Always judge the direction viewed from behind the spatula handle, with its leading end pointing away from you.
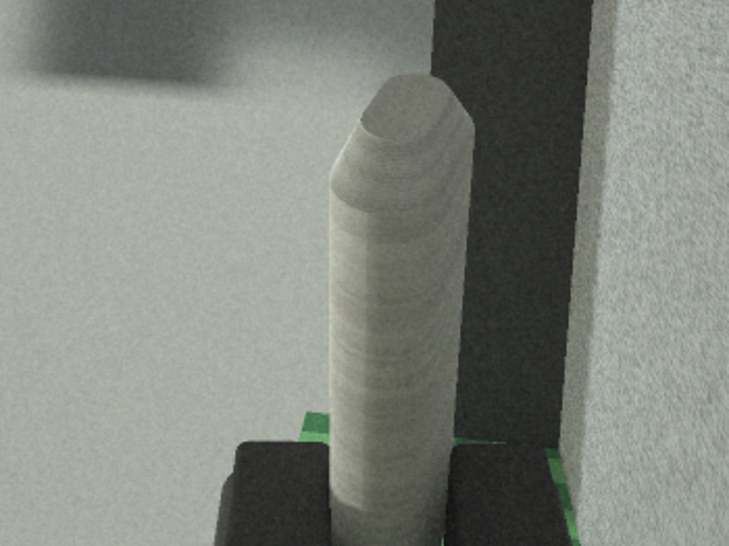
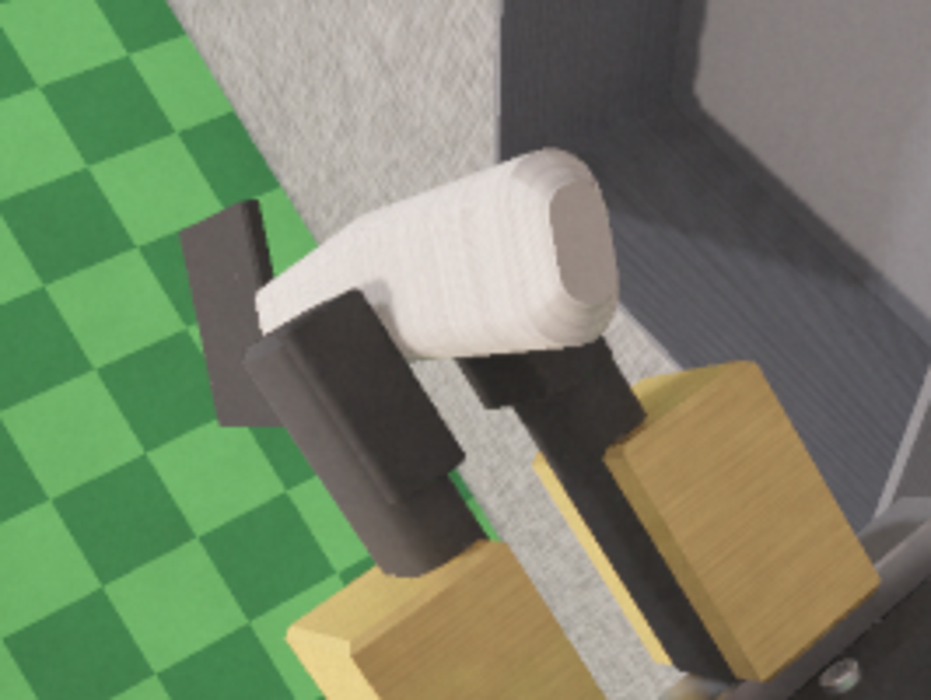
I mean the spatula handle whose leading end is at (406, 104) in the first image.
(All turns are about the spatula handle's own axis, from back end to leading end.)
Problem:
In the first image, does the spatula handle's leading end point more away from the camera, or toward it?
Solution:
toward
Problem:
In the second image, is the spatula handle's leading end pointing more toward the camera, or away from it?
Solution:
toward
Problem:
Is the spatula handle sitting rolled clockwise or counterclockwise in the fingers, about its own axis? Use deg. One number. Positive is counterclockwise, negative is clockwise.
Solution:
21
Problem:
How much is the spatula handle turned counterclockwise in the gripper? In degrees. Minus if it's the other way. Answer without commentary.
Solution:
21
